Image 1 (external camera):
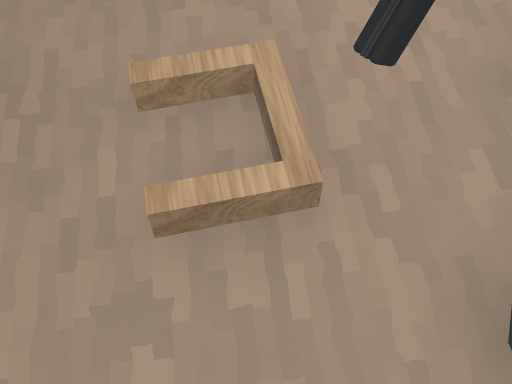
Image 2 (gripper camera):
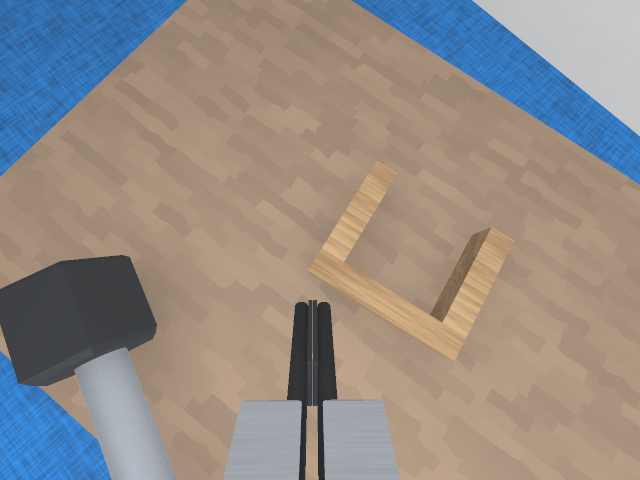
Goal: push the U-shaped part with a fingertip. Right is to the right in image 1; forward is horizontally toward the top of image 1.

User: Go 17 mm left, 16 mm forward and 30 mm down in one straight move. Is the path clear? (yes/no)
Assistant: yes
